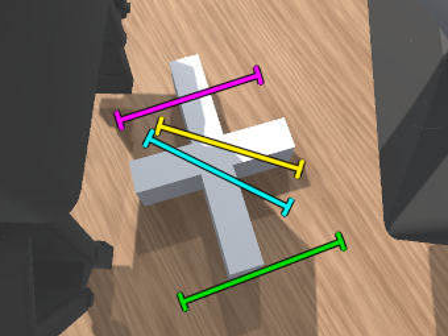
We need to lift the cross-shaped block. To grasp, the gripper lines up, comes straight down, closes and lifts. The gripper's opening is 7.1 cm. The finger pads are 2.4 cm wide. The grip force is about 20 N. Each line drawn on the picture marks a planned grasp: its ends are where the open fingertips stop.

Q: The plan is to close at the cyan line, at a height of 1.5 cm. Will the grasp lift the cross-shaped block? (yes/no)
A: yes
